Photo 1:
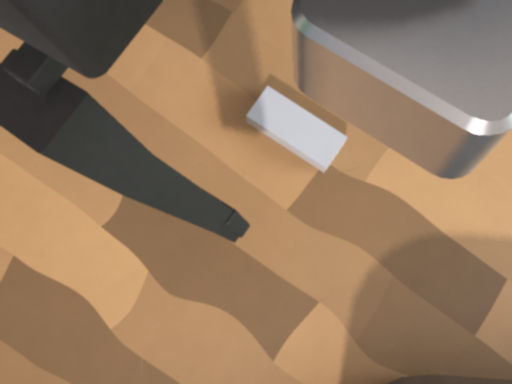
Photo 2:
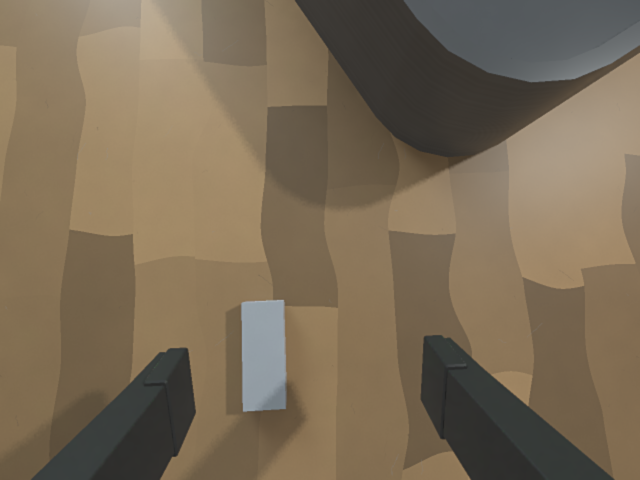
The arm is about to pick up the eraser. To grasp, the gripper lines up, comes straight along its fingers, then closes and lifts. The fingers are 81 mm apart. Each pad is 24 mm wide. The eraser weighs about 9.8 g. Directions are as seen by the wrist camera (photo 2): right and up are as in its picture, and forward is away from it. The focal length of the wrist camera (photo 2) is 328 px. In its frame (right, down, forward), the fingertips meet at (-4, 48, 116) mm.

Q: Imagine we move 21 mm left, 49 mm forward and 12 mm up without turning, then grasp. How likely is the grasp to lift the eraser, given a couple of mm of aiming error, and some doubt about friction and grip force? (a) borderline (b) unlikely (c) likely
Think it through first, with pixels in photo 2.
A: Open fingertips: (188, 313) and (350, 306)
Their height above the table: 12 mm
Way in: clear.
The fingers overlap it by 4 mm from their tips.
Width at the pads: 21 mm
Once gripped, the pads press on it about 5° from head-on.
Weight: about 9.8 g
Center of mass: (264, 352)
The pads can hold that.
Answer: c

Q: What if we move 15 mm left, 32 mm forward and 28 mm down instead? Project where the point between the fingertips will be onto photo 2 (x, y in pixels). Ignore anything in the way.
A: (277, 408)

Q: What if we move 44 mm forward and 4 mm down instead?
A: (312, 345)

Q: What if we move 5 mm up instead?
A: (309, 361)
